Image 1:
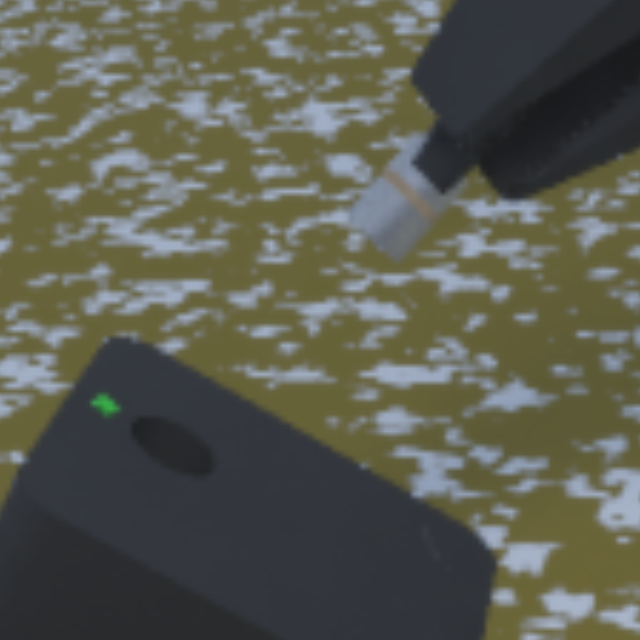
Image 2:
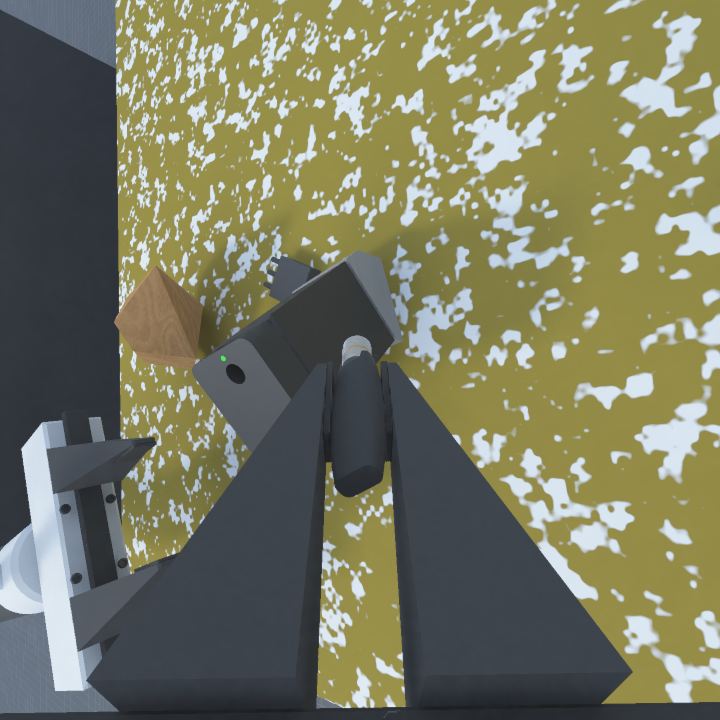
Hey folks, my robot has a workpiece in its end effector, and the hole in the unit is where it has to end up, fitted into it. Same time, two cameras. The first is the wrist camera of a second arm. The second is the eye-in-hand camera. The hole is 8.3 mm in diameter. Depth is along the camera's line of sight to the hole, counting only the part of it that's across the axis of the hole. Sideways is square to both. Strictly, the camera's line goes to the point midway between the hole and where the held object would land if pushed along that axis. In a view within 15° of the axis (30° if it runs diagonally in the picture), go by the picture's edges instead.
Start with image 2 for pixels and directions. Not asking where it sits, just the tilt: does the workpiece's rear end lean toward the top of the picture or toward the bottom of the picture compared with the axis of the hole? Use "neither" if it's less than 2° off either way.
Down
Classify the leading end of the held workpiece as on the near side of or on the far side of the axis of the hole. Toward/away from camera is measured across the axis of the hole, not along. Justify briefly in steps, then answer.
Image 2: leading end at (357,347), hole at (235,374)
Image 1: leading end at (371,240), hole at (173,446)
Let g be the gap along the axis, d the offset away from image 2's camera, and s the offset downward in image 2
s ≈ 19.5 mm
In image 2 it looks -29.9 mm out along the axis: 0.77 g + 0.64 d - 0.05 s = -29.9
In image 1 it looks 31.2 mm out along the axis: 0.88 g - 0.47 d + 0.1 s = 31.2
Solving: g = 5.5 mm, d = -51.9 mm
Answer: Near side
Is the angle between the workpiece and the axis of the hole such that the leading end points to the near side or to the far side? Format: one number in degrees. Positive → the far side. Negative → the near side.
18
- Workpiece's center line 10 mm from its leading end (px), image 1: (430,172)
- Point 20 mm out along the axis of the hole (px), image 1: (271,263)
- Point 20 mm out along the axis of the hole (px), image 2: (197,405)
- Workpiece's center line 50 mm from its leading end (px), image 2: (358,472)
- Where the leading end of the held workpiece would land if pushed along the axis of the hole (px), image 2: (364,339)
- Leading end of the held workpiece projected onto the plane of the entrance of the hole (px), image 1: (348,280)
